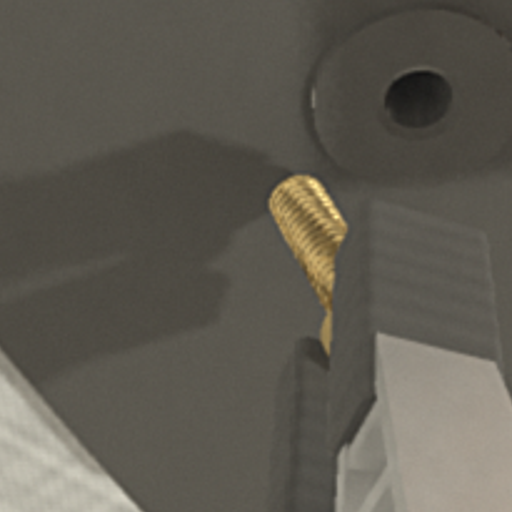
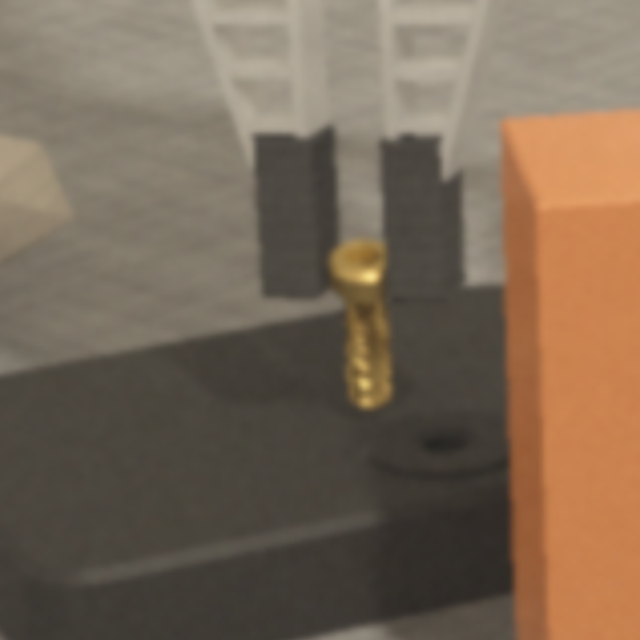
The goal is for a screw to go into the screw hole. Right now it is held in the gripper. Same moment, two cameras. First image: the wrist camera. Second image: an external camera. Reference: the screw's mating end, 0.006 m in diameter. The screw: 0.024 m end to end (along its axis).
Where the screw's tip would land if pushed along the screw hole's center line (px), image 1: x=294, y=184
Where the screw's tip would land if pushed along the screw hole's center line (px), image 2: x=371, y=409
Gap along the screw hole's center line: 2.2 mm
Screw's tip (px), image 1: x=295, y=197
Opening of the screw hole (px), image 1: x=420, y=104
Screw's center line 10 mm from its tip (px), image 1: x=330, y=257
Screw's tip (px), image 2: x=370, y=394
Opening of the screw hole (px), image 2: x=444, y=440
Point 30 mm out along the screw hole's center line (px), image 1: x=477, y=310
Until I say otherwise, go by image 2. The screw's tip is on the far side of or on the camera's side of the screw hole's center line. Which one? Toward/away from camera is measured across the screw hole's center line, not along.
Far side
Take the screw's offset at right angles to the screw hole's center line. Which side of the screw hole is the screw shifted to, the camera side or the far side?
The far side, 12.8 mm.
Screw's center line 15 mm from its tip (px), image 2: x=365, y=308
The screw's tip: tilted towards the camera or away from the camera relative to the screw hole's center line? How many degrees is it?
16.5° away
